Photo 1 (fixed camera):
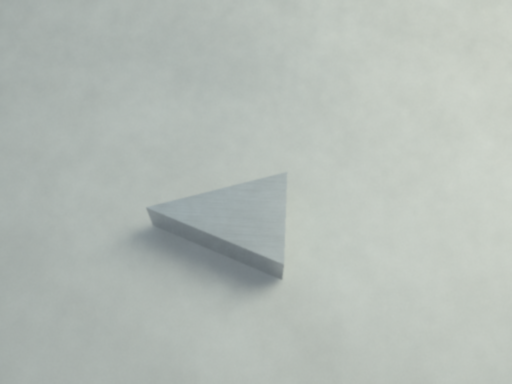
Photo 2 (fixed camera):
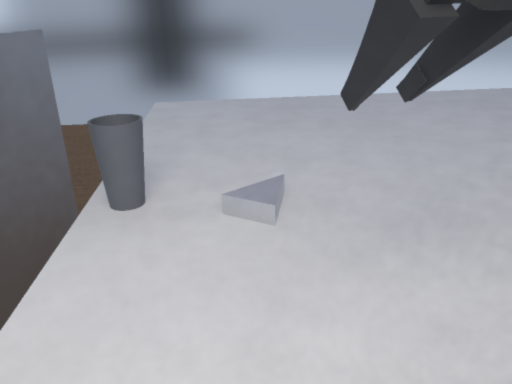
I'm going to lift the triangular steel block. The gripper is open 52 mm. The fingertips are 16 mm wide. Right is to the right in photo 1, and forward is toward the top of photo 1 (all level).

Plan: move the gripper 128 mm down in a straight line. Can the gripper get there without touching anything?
Yes
